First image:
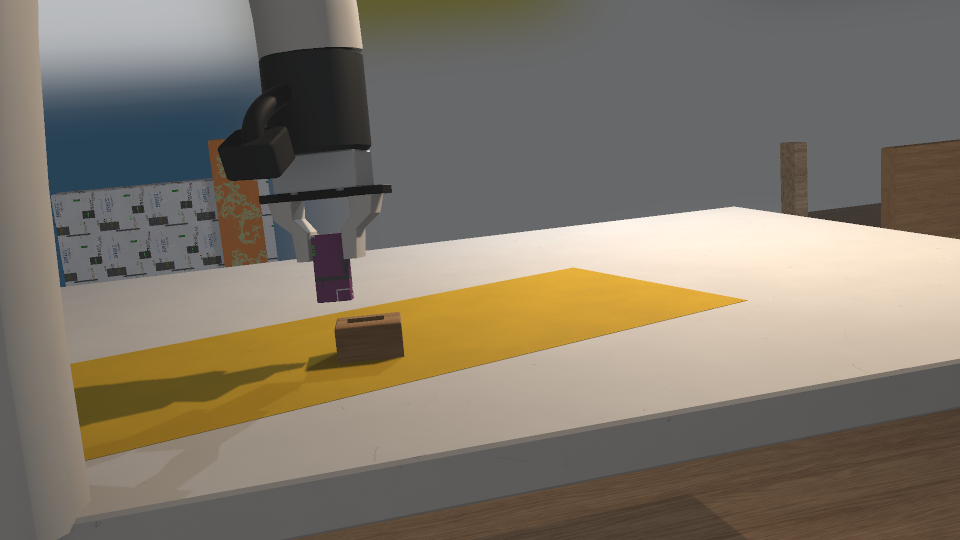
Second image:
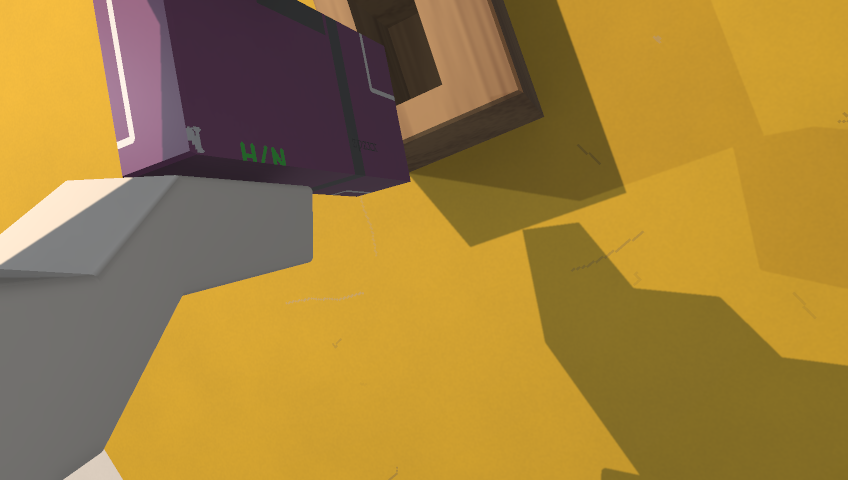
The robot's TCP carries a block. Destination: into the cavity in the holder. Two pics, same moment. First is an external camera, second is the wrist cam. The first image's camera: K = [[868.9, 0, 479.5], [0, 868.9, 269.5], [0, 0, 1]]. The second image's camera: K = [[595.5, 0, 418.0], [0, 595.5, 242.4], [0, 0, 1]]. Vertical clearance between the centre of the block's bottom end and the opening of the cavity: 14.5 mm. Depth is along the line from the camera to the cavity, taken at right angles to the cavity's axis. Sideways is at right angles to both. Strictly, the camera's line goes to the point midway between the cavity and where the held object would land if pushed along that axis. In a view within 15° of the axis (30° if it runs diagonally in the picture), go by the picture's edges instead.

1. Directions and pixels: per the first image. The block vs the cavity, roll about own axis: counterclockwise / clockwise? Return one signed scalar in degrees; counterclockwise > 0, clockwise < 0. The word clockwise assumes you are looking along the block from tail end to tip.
-7
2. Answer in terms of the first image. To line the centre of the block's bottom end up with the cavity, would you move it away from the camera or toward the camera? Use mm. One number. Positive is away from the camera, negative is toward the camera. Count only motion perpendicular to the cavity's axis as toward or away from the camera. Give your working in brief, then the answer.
The first image: tip at [335, 300], cavity at [365, 319]
The second image: tip at [371, 123], cavity at [392, 37]
Let g be the gap along the axis, d the offset away from the first image's camera, and s the offset to the right in the first image
s ≈ -19.0 mm
In the first image it looks 15.2 mm out along the axis: 0.98 g + 0.22 d = 15.2
In the second image it looks 13.6 mm across the axis (down is positive): 0.89 d - 0.47 s = 13.6
Solving: g = 14.3 mm, d = 5.2 mm
Answer: -5.2
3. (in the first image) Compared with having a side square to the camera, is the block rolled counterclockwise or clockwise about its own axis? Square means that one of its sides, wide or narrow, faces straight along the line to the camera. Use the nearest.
Clockwise
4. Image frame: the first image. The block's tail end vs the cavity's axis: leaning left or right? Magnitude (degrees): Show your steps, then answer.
Tip at [335, 300]
30 mm back along its center line: [331, 258]
If it were straight, that would be at [331, 259]
The difference has a component of 0.5 px right
At about 1.45 px/mm, that's 0.5 / 1.45 = 0.3 mm
Its tail end leans asin(0.3 / 30) = 1° that way, so its tip points left
Answer: Right, 1 deg
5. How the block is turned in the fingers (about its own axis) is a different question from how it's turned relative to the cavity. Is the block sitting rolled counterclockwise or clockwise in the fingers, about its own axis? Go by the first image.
Counterclockwise
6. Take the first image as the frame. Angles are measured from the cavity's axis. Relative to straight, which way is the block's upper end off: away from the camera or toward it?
Its upper end is off away from the camera.
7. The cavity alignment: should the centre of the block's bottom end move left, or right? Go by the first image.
Right
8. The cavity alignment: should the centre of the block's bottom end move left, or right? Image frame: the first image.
Right
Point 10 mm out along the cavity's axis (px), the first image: [363, 305]
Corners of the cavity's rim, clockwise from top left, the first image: [347, 319], [384, 315], [384, 319], [346, 323]
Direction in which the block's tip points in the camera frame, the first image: [0.09, 0.99, 0.08]
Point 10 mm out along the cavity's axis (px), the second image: [370, 20]
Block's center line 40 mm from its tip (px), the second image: [191, 72]
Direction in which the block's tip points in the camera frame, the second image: [0.44, -0.03, 0.90]
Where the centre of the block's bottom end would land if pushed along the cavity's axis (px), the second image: [403, 136]
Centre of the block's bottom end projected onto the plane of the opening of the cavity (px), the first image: [338, 320]
